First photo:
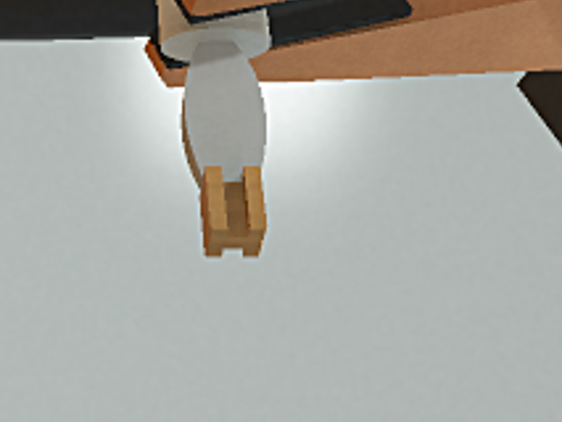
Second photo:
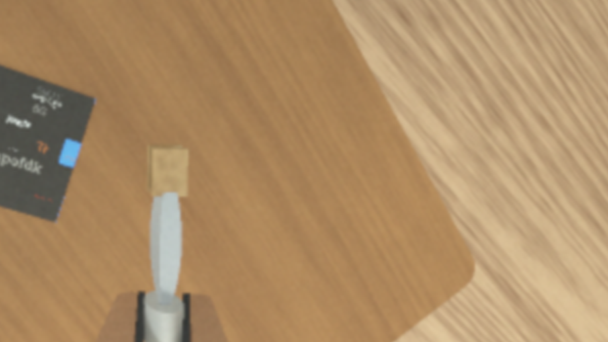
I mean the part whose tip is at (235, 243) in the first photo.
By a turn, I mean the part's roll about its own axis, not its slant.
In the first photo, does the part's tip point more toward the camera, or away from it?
toward

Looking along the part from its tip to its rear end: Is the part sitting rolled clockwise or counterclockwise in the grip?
counterclockwise

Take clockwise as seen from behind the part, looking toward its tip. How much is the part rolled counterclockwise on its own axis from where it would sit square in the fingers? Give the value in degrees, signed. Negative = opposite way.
-12

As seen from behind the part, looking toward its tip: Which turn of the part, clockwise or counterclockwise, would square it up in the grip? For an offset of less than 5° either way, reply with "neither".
counterclockwise
